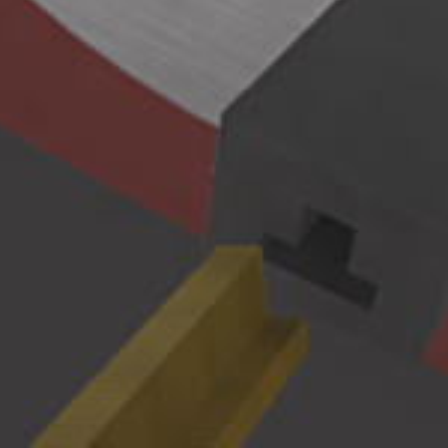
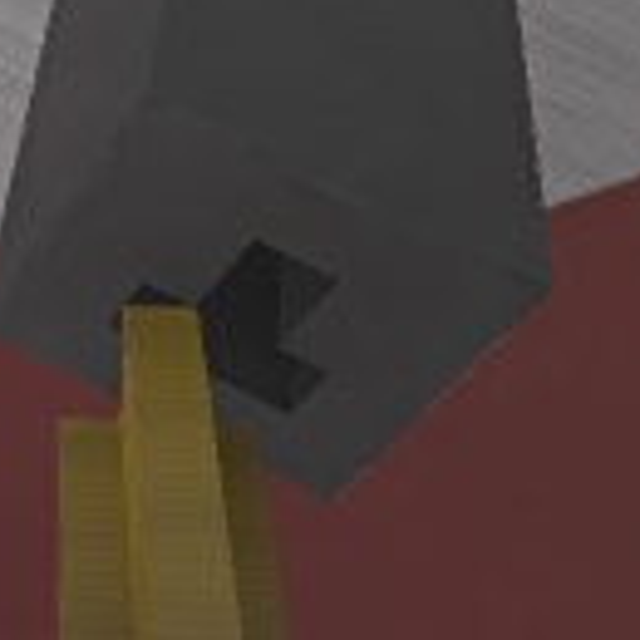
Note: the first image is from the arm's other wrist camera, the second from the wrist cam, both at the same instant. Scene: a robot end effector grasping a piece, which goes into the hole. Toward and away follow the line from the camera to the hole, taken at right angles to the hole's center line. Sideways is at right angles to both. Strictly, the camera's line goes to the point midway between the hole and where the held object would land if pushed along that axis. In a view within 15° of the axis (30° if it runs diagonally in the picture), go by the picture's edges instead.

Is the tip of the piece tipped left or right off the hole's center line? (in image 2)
left
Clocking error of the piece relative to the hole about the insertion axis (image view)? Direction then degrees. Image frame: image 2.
CCW 24 deg
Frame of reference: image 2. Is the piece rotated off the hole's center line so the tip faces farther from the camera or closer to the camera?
farther
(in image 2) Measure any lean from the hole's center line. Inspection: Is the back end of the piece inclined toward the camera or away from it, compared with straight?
The back end is inclined 15° toward the camera.
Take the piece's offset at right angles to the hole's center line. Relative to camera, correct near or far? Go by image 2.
Near
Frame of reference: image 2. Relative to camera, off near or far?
Far
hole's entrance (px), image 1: [322, 251]
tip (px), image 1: [247, 295]
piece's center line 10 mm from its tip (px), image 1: [135, 429]
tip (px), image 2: [157, 389]
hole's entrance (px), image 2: [246, 316]
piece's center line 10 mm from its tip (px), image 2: [178, 610]
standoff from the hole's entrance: 3 mm
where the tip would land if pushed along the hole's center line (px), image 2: [165, 314]
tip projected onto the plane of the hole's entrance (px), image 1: [283, 250]
